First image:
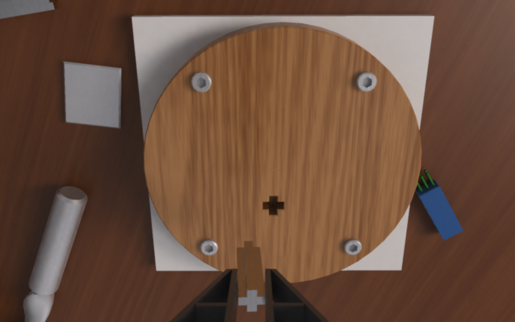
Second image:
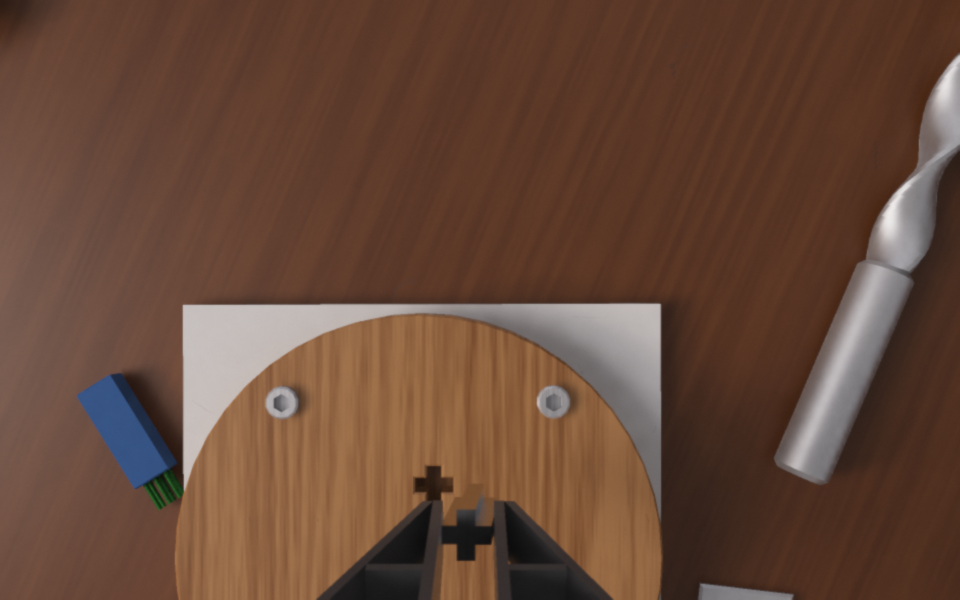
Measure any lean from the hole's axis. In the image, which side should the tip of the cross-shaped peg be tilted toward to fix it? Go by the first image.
Right

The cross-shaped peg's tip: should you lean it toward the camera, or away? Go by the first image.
away

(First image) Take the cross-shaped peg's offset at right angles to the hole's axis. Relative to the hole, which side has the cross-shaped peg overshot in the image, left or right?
Left

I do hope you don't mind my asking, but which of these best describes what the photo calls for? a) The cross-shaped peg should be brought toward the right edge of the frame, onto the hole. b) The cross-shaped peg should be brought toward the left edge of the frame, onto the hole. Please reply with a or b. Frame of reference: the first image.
a

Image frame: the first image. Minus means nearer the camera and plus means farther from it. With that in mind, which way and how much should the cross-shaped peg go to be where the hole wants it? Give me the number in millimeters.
-2.0 mm

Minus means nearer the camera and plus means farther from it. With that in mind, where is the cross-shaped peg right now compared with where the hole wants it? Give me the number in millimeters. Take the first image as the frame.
+2.0 mm
